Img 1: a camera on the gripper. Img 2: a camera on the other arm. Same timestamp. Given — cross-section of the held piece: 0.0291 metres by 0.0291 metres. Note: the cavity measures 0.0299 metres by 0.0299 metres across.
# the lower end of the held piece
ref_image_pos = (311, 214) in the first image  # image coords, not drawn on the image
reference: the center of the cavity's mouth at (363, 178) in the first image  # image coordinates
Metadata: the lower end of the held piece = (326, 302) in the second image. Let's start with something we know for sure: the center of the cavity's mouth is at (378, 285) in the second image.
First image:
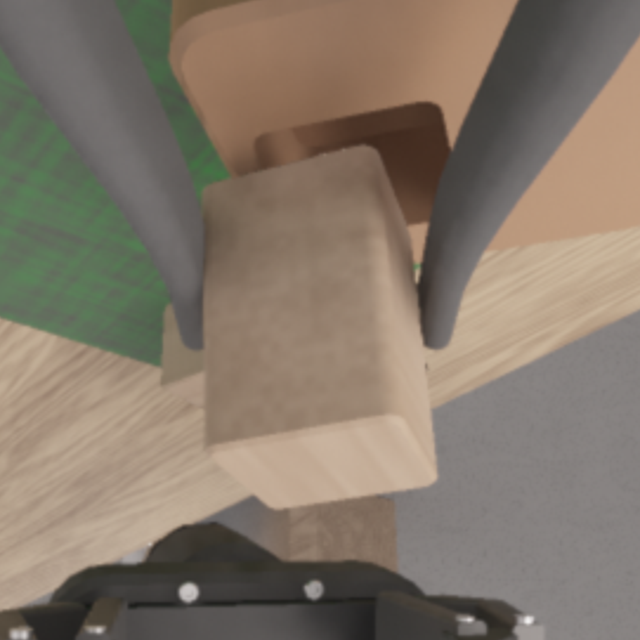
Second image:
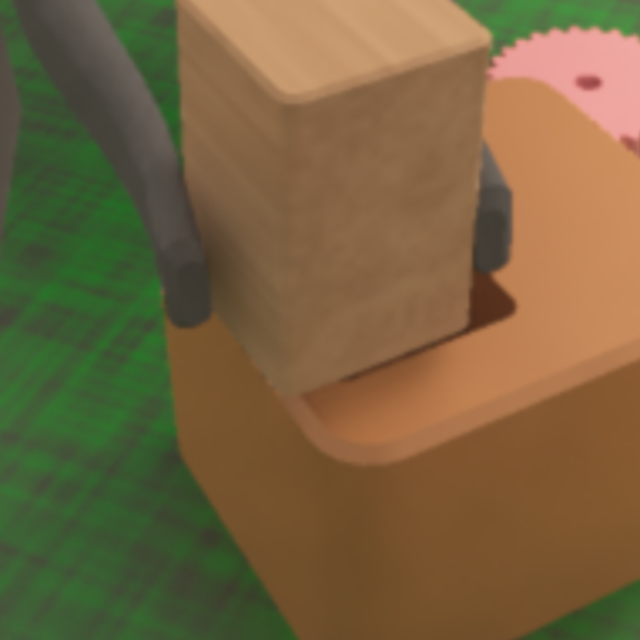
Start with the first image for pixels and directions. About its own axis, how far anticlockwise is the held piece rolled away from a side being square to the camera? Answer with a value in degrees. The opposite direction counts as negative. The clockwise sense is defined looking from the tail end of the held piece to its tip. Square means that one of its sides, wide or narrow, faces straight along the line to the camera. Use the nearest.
15.7

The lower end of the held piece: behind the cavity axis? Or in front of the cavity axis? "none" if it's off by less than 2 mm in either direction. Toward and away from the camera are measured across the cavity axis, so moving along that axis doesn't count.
Behind

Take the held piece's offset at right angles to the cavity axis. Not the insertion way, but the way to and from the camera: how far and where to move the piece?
4.8 mm closer to the camera

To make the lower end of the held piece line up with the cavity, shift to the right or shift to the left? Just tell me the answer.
Right

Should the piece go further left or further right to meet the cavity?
right

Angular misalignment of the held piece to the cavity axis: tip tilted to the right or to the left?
Left

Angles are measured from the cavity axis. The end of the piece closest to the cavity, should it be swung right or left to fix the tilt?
It should be swung right.

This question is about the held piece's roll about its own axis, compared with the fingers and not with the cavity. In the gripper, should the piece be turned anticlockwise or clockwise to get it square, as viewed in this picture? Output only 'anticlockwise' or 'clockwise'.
clockwise

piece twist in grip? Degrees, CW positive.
-17.6°

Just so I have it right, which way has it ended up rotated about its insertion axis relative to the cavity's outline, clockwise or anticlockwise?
Anticlockwise
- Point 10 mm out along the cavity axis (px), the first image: (365, 229)
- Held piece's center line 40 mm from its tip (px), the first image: (325, 431)
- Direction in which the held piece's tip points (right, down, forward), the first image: [-0.05, -0.93, 0.37]
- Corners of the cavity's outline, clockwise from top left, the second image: (236, 260), (415, 196), (526, 311), (335, 387)
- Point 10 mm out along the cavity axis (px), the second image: (377, 230)
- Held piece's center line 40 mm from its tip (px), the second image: (330, 54)
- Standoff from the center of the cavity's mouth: 3.1 mm
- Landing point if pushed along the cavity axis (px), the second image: (326, 319)
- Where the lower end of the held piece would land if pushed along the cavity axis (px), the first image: (311, 199)

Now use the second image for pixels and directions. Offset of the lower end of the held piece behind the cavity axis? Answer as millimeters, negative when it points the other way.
-6.9

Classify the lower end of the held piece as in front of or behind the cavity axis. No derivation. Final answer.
In front
